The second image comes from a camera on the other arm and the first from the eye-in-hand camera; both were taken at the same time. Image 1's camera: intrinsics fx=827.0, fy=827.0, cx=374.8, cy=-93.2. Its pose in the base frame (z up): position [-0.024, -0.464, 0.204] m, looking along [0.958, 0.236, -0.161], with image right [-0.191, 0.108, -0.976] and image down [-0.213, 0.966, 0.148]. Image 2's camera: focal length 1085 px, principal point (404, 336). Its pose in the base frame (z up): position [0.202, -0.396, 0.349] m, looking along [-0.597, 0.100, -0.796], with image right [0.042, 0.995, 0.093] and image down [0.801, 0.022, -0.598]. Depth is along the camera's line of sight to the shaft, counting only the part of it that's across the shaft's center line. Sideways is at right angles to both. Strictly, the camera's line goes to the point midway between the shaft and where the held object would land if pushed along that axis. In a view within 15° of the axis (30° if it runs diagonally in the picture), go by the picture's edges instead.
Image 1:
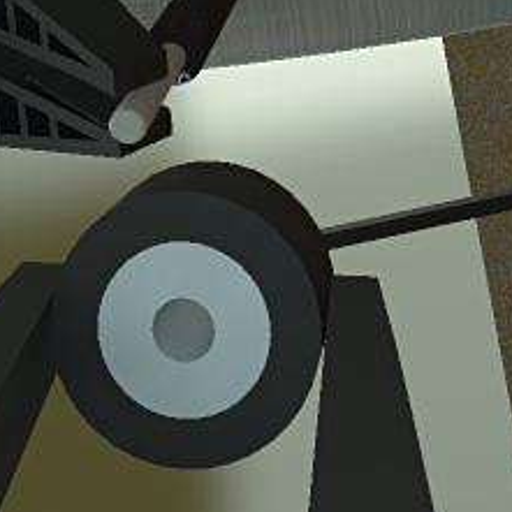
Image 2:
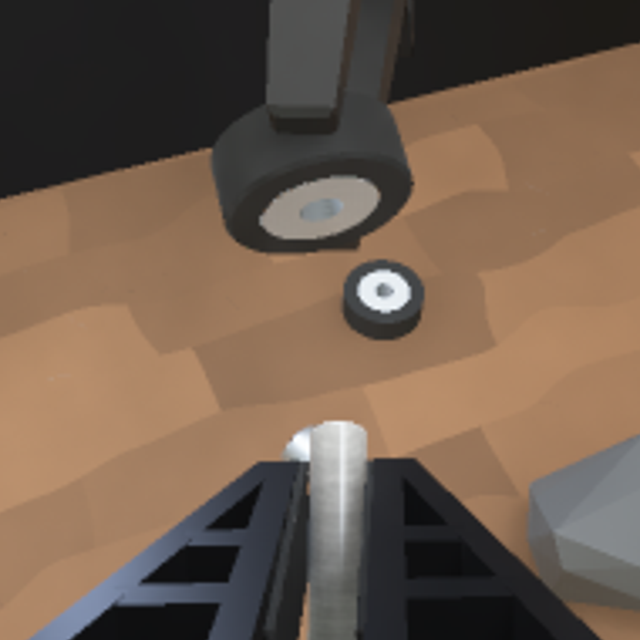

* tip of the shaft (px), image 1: (126, 128)

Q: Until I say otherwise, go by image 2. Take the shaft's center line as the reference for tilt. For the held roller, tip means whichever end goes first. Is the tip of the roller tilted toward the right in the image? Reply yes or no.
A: yes

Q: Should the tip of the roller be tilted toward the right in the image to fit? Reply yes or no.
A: no
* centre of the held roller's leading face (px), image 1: (213, 282)
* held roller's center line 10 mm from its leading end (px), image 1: (189, 319)
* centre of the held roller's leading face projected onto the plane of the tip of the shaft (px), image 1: (266, 106)
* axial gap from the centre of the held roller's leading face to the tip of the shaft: 0.0491 m
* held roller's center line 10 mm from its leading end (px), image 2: (307, 159)
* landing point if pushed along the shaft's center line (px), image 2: (318, 492)
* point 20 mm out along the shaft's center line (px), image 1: (90, 187)
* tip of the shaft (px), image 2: (338, 429)
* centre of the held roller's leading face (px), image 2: (321, 210)

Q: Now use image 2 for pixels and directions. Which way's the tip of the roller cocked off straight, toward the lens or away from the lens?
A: Away

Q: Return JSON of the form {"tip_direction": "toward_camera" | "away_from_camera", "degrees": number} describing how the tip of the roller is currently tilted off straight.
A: {"tip_direction": "away_from_camera", "degrees": 3}

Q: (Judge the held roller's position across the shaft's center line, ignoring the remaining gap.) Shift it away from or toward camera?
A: Toward
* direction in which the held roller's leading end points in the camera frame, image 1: [0.08, 0.00, 1.00]
